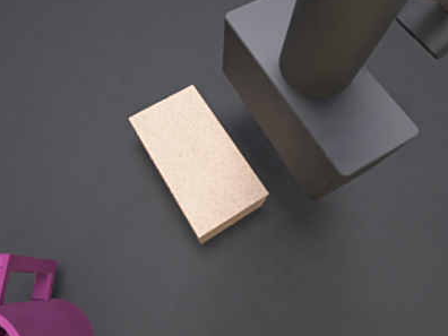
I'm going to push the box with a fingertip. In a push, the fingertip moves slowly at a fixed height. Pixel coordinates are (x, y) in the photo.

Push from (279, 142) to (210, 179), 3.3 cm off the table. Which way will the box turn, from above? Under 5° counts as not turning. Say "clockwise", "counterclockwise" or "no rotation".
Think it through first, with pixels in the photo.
In the photo, it goes mostly left.
The center of mass is at (196, 163). Projected to the push's height, it's at (196, 158).
The push's line passes below the center of mass.
Pushing left, below the center of mass, turns it clockwise.
Answer: clockwise
